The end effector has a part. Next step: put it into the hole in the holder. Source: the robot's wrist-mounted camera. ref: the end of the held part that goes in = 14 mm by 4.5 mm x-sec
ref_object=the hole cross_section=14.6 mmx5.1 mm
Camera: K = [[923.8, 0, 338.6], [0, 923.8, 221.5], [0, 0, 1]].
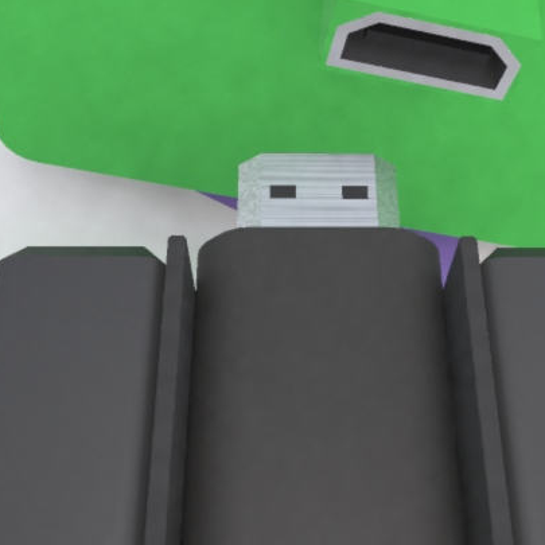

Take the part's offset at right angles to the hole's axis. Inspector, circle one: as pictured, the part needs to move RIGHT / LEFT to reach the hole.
Right

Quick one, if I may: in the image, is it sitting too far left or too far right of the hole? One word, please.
left

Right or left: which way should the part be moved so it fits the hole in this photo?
right

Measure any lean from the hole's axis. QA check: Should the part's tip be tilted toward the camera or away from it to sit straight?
The tip should be tilted 4° away from the camera.

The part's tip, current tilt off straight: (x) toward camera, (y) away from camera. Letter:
x

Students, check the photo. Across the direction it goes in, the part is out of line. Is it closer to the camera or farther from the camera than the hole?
Farther

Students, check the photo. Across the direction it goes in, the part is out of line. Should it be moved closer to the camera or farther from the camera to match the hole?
Closer

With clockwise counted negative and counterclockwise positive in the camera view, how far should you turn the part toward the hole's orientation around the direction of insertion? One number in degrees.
-10°

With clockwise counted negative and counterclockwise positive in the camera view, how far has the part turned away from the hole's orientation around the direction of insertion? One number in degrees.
+10°

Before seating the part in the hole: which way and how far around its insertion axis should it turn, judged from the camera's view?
clockwise 10°

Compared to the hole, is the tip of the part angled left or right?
Left.

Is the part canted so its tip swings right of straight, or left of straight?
Left
